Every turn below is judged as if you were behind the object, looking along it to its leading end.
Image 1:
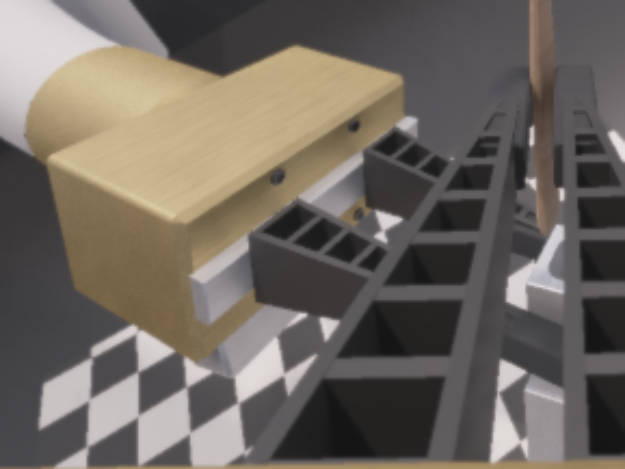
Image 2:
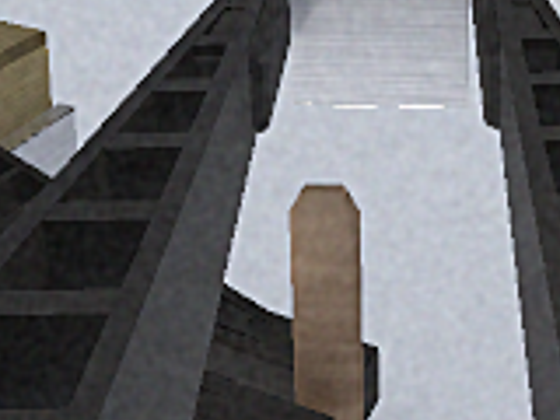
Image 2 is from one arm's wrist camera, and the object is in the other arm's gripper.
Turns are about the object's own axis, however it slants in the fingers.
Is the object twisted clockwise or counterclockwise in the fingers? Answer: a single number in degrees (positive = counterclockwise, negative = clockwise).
-20
